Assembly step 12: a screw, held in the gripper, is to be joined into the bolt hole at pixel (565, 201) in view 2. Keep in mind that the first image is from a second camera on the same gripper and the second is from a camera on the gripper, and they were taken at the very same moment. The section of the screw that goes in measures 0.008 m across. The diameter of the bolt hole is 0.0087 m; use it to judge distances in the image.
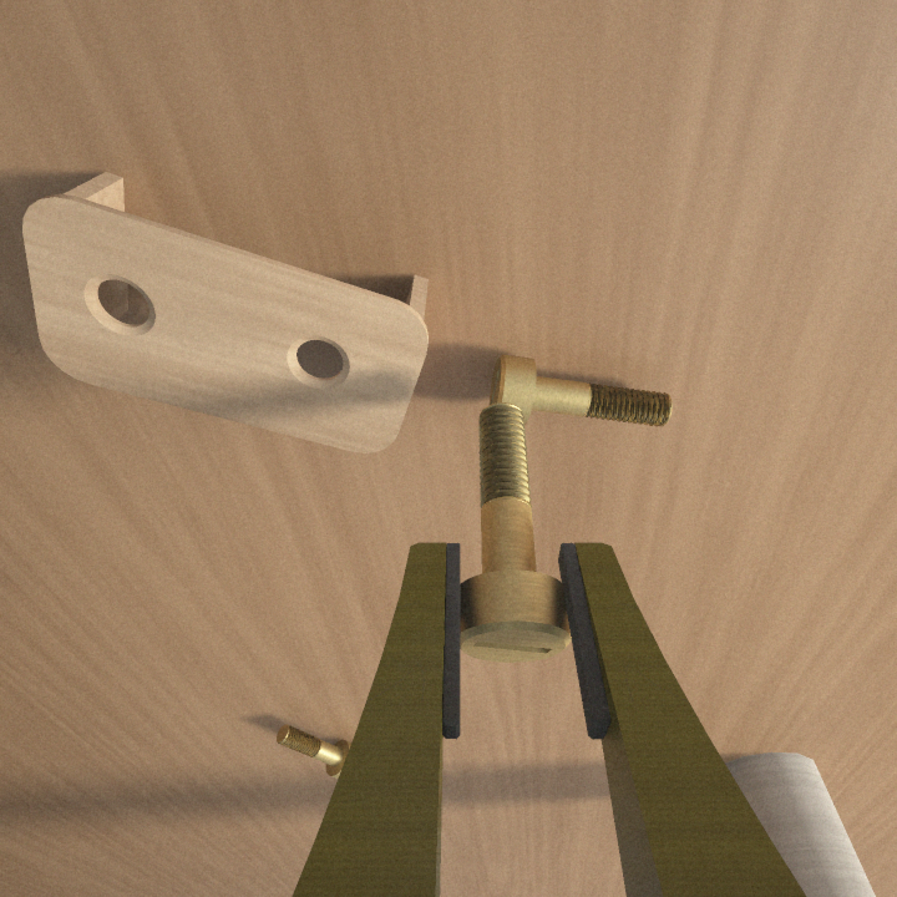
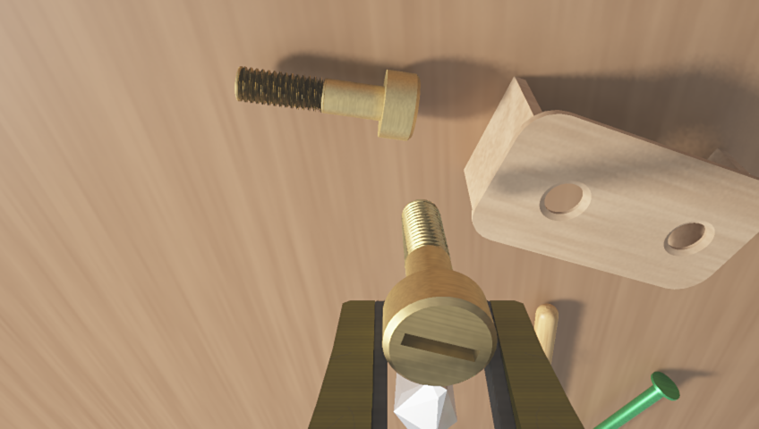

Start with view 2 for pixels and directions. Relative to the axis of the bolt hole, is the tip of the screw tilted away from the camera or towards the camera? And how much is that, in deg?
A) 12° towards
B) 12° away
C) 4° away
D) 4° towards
B

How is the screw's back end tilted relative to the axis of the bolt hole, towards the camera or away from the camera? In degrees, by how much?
12° towards

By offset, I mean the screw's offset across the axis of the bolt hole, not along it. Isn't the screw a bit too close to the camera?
Yes

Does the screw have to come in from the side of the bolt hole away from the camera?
No

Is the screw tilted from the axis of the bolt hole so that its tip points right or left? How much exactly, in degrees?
5° left

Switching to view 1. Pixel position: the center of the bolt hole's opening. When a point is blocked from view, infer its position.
(318, 363)

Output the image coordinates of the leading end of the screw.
(501, 416)

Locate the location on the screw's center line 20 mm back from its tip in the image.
(506, 516)

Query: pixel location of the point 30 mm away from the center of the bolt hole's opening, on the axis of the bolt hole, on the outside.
(276, 473)

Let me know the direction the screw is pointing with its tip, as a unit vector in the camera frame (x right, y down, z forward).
[0.01, -0.80, 0.60]

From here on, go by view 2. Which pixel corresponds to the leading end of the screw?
(420, 216)

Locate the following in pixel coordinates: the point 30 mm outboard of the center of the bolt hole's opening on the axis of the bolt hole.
(612, 303)

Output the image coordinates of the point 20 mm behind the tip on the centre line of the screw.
(428, 268)

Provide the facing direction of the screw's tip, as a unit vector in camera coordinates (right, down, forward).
[0.00, -0.44, 0.90]

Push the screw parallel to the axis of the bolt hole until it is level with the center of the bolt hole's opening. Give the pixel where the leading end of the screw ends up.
(418, 185)

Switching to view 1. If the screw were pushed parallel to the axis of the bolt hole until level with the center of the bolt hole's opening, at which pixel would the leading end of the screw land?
(498, 383)

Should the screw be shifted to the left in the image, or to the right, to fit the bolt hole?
It should be shifted to the left.
